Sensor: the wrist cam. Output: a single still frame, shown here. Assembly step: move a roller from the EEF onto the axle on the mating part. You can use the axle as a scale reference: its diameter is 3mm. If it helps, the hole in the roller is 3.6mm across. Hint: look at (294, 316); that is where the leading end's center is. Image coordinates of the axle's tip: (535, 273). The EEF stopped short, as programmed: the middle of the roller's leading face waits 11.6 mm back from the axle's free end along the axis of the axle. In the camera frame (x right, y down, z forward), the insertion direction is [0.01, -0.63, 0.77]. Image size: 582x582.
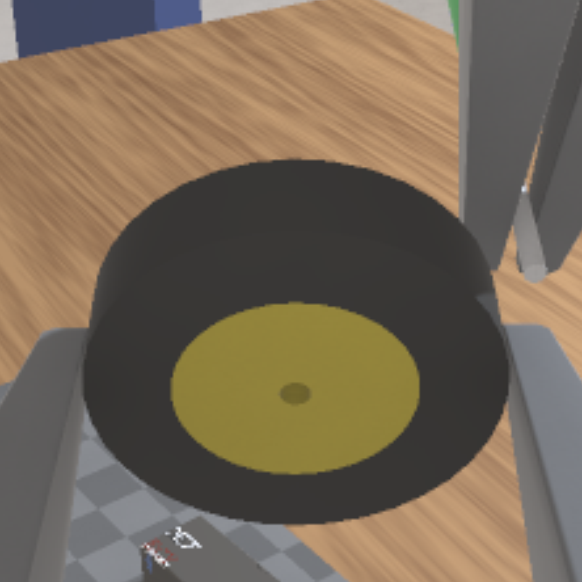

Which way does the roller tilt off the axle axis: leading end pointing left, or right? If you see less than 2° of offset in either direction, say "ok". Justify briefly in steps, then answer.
Leading end at (294, 316)
10 mm back along its center line: (295, 375)
If it were straight, that would be at (294, 371)
The difference has a component of 0.3 px left
At about 8.58 px/mm, that's 0.3 / 8.58 = 0.0 mm
Its back end leans asin(0.0 / 10) = 0° that way
Final answer: ok

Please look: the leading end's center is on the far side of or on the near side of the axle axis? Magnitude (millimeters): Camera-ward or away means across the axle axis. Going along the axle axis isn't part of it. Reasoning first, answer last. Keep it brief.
Leading end at (294, 316), axle at (535, 273)
Gap along the axis ≈ 11.6 mm
Pushed straight on, it lands at (293, 257)
Its miss has a component of 45.7 px to the near side
Scale that way ≈ 6.07 px/mm
Offset = 45.7 / 6.07 = 7.5 mm
Final answer: 7.5 mm to the near side

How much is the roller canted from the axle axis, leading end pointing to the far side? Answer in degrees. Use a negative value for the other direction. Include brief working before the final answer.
Leading end at (294, 316)
10 mm back along its center line: (295, 375)
If it were straight, that would be at (294, 371)
The difference has a component of 3.7 px to the far side
At about 6.4 px/mm, that's 3.7 / 6.4 = 0.6 mm
Its back end leans asin(0.6 / 10) = 3° that way, so its leading end points to the near side
Final answer: -3
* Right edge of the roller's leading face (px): (495, 292)
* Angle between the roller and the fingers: 3°
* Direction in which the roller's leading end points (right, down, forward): [0.01, -0.68, 0.74]
